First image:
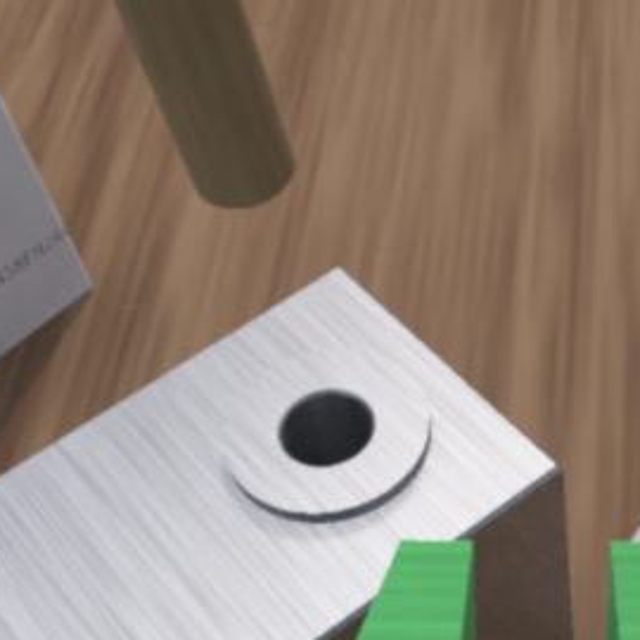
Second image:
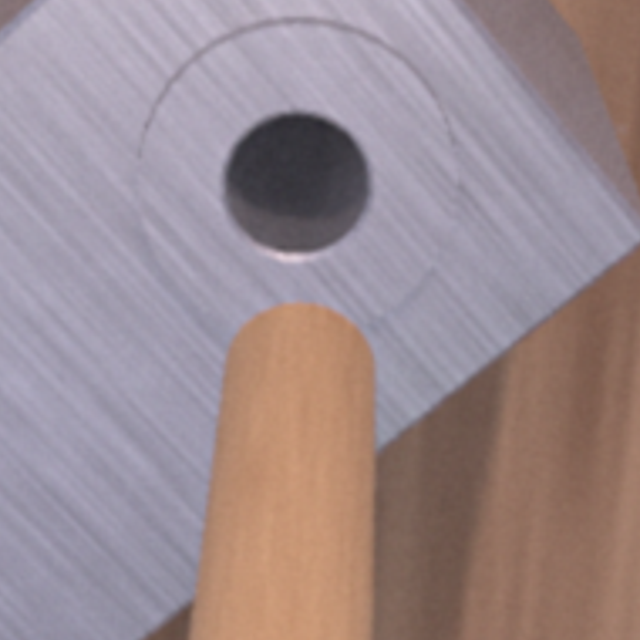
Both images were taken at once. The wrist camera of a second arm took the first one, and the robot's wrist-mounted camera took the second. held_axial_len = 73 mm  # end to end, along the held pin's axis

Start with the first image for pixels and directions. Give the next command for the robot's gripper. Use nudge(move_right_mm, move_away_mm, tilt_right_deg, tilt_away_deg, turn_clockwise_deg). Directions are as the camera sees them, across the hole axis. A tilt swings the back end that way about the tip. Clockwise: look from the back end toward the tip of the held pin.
nudge(0.1, 0.0, 3, 2, 0)
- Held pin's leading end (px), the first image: [248, 181]
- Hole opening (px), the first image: [326, 427]
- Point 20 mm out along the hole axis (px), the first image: [286, 298]
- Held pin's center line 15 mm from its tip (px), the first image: [191, 33]
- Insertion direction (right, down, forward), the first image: [0.05, 0.53, 0.85]
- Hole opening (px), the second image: [297, 186]
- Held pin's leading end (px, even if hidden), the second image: [300, 365]
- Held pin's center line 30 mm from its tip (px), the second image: [283, 610]
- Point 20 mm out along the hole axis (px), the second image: [299, 283]
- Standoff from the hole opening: 34 mm
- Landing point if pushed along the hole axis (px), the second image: [296, 186]
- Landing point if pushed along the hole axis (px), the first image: [325, 427]
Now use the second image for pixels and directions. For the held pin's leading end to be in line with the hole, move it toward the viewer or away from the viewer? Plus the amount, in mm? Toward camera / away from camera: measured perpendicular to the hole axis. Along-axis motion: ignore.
0 mm
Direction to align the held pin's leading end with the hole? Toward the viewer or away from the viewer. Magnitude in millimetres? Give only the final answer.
0 mm
